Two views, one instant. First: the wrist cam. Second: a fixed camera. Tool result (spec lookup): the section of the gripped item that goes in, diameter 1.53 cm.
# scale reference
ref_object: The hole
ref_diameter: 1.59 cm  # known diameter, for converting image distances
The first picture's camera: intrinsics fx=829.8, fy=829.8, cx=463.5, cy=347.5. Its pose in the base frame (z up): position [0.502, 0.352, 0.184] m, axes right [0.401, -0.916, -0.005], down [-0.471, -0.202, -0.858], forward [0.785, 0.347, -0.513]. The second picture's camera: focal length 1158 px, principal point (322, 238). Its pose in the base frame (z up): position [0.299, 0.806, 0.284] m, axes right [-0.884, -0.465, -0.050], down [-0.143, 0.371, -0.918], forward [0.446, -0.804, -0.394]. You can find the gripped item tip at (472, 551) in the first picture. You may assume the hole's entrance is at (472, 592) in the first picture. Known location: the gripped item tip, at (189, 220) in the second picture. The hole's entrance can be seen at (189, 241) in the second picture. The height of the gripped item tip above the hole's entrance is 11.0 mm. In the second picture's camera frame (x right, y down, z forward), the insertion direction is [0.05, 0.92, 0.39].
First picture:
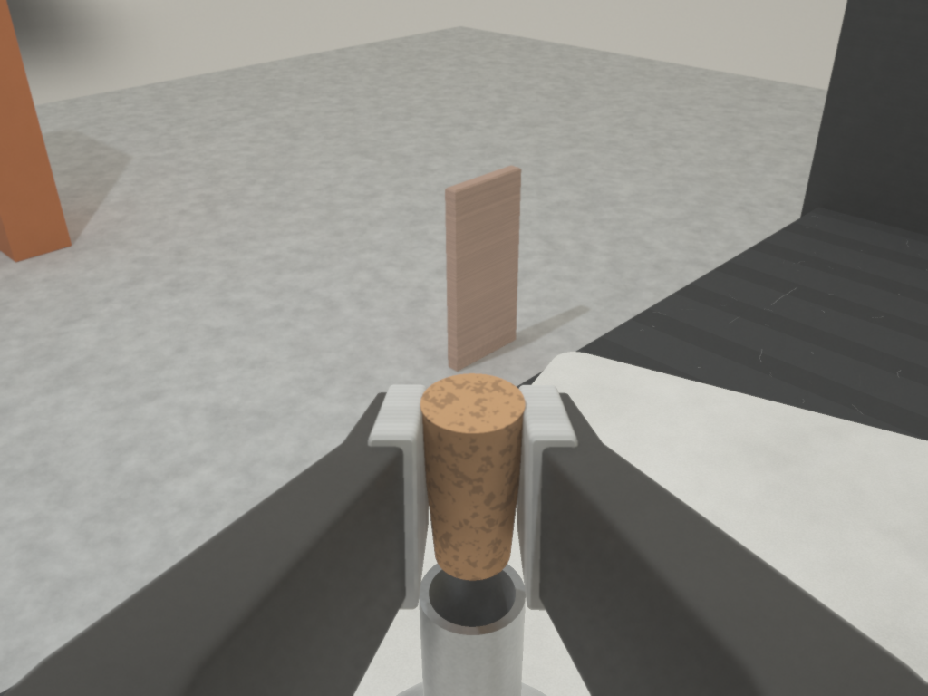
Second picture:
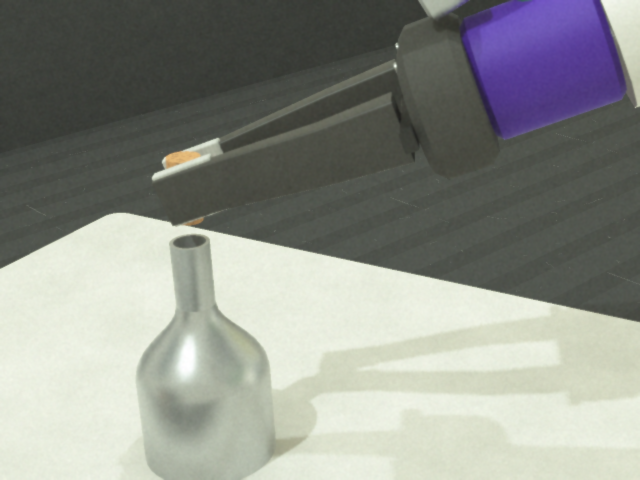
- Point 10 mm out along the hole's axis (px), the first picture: (472, 551)
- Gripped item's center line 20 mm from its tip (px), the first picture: (472, 461)
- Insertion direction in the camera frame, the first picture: [0.00, 0.86, 0.51]
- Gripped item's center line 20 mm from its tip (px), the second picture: (185, 180)
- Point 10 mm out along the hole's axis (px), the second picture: (187, 222)
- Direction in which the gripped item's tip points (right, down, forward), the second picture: [0.05, 0.92, 0.39]
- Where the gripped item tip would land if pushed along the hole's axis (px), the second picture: (191, 241)
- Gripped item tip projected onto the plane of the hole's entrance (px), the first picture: (472, 596)

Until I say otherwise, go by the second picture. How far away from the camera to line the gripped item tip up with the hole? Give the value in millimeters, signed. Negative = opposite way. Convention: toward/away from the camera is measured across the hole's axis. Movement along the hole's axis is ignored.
0.2

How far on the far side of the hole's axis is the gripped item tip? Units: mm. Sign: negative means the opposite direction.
-0.2

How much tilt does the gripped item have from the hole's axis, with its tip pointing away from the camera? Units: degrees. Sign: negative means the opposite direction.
0.0

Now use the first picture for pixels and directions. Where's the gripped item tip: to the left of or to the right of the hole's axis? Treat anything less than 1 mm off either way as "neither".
neither

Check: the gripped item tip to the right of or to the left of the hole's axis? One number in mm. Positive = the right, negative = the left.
0.1
